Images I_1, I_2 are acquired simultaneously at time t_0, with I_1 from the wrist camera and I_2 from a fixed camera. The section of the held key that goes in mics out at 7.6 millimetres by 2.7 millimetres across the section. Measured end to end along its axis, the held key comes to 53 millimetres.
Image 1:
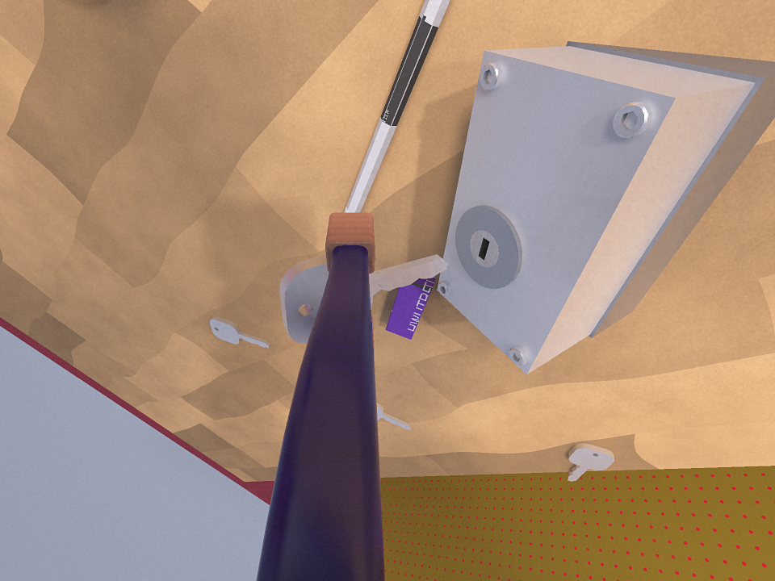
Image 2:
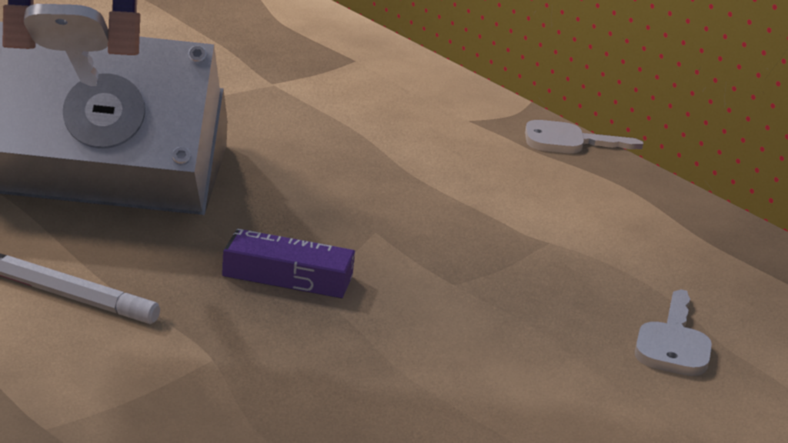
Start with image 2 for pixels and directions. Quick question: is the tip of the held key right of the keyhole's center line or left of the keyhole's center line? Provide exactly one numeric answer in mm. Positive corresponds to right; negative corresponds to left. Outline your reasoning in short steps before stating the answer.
Tip at (93, 82), keyhole at (103, 109)
Gap along the axis ≈ 19.1 mm
Pushed straight in, it lands at (100, 106)
Its miss has a component of 1.6 px left
Scale that way ≈ 2.75 px/mm
Offset = 1.6 / 2.75 = 0.6 mm
Answer: -0.6
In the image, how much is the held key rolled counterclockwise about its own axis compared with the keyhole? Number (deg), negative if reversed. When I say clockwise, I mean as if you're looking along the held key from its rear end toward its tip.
+3
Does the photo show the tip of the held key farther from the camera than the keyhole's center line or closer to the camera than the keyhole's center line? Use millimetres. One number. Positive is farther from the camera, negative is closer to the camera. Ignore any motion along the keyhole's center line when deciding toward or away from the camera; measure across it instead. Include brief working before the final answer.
Image 2: tip at (93, 82), keyhole at (103, 109)
Image 1: tip at (444, 264), keyhole at (483, 249)
Let g be the gap along the axis, d the offset away from image 2's camera, and s the offset to the right in image 2
s ≈ -0.6 mm
In image 2 it looks 10.1 mm out along the axis: 0.45 g + 0.89 d = 10.1
In image 1 it looks 13.1 mm out along the axis: 0.74 g - 0.62 d + 0.26 s = 13.1
Solving: g = 19.3 mm, d = 1.6 mm
Answer: +1.6
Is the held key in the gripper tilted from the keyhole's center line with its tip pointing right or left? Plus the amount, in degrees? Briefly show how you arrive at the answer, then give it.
Tip at (93, 82)
50 mm back along its center line: (60, 14)
If it were straight, that would be at (72, 12)
The difference has a component of 11.5 px left
At about 3.13 px/mm, that's 11.5 / 3.13 = 3.7 mm
Its rear end leans asin(3.7 / 50) = 4° that way, so its tip points right
Answer: 4 degrees right
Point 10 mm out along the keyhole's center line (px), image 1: (462, 257)
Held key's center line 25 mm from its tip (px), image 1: (378, 283)
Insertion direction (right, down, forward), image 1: [0.84, -0.33, 0.43]
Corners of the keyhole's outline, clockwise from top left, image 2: (93, 104), (115, 106), (113, 114), (92, 112)
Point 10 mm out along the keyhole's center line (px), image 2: (99, 97)
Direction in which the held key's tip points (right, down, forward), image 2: [0.02, 0.35, 0.94]
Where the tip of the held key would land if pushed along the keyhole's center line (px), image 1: (487, 248)
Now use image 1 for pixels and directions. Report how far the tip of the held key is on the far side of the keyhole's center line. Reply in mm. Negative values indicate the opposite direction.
-1.7
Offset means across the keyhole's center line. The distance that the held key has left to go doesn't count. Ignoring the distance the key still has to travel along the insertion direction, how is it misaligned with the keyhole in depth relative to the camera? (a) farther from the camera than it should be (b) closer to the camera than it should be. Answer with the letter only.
b
